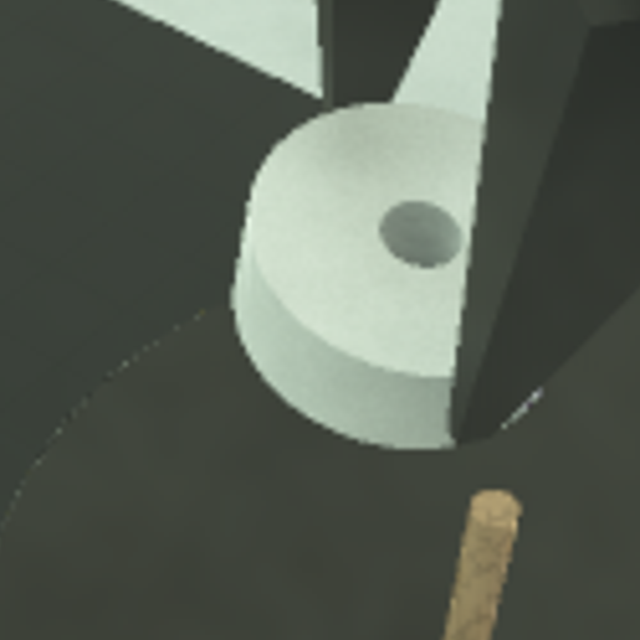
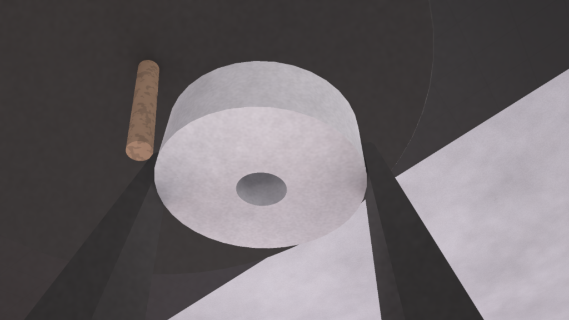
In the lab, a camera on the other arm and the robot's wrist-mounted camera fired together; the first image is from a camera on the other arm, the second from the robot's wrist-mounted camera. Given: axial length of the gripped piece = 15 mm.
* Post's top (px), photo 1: (495, 508)
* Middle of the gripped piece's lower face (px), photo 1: (396, 313)
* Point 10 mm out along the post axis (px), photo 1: (507, 452)
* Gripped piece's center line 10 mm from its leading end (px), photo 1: (412, 261)
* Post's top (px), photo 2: (139, 151)
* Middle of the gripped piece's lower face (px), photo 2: (264, 142)
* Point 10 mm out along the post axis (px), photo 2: (136, 178)
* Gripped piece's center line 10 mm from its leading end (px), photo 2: (262, 172)
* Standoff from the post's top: 7.6 mm
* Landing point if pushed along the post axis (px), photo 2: (259, 123)
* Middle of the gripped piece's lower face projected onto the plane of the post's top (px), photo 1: (390, 356)
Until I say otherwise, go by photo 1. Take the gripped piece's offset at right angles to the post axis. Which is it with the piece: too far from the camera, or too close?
Too far from the camera, 25.1 mm.
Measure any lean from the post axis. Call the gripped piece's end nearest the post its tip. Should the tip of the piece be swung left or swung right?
It should be swung right.
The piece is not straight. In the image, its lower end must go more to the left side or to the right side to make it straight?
right
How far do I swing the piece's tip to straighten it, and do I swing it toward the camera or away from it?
8°, toward the camera
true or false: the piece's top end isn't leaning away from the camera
true
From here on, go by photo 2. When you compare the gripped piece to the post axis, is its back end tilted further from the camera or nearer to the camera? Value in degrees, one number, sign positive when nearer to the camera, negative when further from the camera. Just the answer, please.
-4
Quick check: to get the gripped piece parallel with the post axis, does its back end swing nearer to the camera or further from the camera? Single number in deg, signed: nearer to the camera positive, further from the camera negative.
4
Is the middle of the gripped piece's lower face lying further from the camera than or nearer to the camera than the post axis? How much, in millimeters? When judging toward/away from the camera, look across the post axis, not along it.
7.4 mm nearer
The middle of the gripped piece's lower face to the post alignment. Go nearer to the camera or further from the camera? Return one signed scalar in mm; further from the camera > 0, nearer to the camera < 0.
7.4
